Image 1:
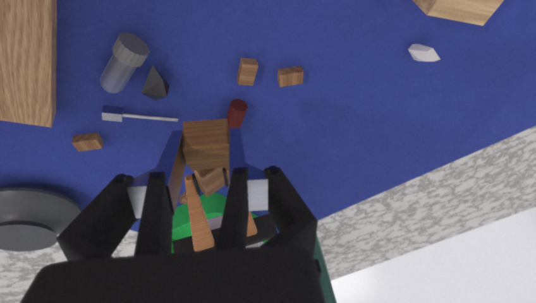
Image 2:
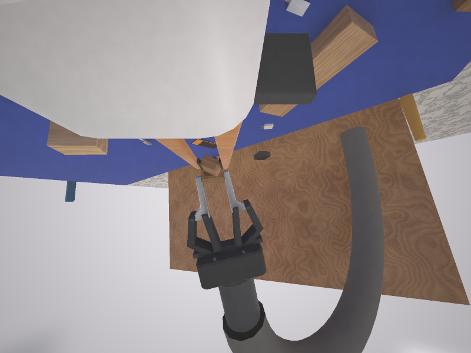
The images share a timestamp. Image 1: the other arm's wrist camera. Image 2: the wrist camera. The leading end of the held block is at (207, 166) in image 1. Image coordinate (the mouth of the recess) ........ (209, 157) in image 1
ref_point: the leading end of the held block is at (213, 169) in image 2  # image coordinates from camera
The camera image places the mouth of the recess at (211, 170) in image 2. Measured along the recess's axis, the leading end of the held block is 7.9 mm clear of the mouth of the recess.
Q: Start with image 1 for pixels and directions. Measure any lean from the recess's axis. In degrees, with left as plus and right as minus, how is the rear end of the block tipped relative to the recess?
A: -3°
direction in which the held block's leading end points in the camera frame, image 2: [0.00, 0.22, 0.97]
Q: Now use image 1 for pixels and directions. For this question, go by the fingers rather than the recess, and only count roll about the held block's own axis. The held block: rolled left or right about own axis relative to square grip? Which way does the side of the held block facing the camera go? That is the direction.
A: right
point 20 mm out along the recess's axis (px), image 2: (209, 164)
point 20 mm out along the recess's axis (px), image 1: (212, 174)
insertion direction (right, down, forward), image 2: [-0.04, 0.24, 0.97]
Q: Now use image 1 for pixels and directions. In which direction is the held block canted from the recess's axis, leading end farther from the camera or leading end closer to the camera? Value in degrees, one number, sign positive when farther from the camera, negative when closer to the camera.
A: 1
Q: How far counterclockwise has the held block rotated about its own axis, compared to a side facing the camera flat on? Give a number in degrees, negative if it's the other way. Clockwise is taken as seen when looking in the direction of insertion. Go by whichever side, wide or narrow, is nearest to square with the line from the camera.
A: -24
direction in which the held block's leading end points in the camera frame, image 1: [0.01, -0.60, -0.80]
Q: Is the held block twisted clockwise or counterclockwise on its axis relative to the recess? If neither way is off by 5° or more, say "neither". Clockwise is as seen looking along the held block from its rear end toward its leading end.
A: clockwise
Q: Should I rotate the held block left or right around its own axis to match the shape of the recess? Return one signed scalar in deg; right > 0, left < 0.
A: -33
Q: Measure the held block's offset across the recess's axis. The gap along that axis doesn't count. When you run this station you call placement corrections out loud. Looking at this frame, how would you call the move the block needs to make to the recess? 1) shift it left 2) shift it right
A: 2
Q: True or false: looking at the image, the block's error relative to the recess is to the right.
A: False
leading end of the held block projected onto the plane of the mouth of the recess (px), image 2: (213, 171)
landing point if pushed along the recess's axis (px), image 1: (206, 159)
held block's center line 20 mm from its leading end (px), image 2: (210, 163)
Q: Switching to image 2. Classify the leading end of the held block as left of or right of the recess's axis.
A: right
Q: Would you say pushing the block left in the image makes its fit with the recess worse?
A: No
